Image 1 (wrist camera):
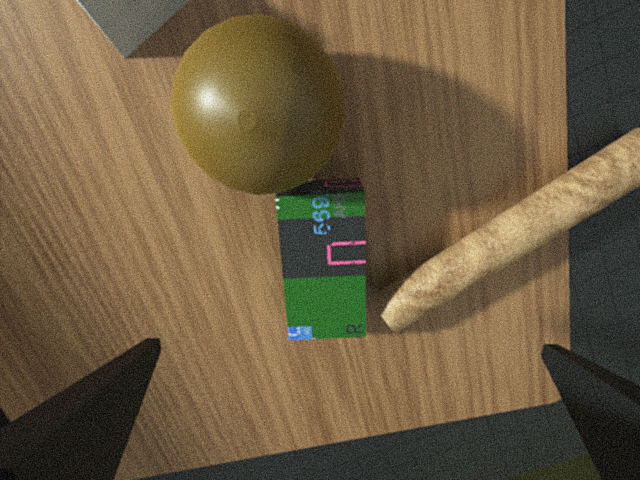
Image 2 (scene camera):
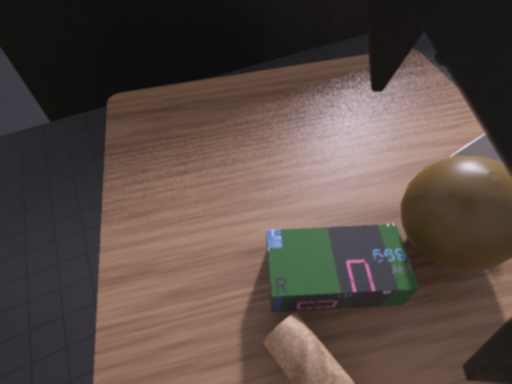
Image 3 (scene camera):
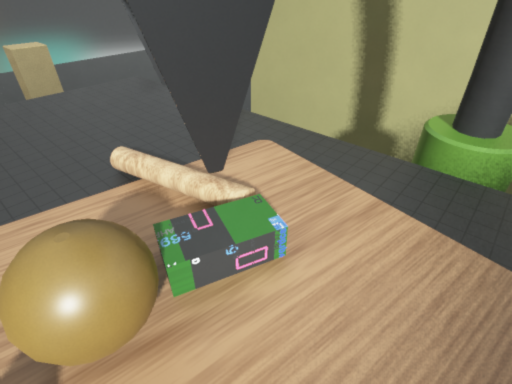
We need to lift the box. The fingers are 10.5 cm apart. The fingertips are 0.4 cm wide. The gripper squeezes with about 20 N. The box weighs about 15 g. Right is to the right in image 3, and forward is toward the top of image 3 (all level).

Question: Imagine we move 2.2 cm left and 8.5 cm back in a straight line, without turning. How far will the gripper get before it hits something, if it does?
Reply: All the way
